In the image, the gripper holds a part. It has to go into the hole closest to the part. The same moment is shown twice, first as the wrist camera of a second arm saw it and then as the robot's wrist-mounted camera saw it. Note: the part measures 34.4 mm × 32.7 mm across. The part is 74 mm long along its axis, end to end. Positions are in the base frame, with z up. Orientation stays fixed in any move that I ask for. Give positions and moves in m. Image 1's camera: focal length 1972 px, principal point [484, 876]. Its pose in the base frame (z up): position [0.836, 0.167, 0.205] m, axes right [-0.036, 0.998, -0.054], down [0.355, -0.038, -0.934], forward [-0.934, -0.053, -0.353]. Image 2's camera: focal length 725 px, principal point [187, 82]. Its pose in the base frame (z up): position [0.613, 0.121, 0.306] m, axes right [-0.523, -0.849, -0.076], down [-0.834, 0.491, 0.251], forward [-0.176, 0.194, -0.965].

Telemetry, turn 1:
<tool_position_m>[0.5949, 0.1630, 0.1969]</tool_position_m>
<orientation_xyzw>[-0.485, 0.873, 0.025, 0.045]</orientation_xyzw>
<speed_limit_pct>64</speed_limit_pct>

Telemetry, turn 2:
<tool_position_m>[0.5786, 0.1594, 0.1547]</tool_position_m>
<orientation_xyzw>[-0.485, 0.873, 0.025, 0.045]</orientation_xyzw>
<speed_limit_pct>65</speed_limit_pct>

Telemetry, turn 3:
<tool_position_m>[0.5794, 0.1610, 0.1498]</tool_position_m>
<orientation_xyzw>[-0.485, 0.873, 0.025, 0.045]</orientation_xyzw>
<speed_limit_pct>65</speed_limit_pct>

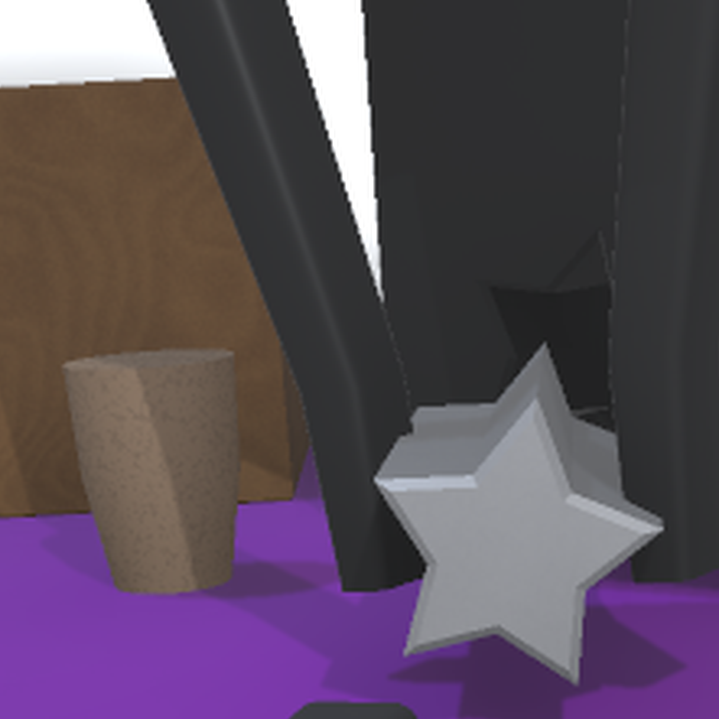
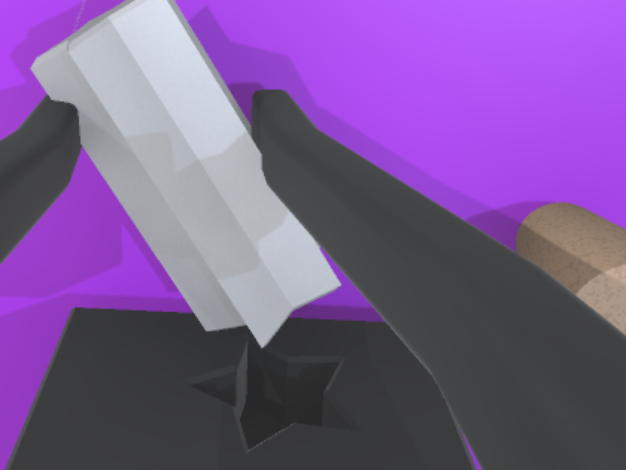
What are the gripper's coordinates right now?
[0.5794, 0.1610, 0.1498]
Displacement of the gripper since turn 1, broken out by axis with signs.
[-0.0155, -0.0020, -0.0471]
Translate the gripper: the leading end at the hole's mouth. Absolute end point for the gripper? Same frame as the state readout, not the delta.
[0.5686, 0.1683, 0.1636]
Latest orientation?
[-0.485, 0.873, 0.025, 0.045]
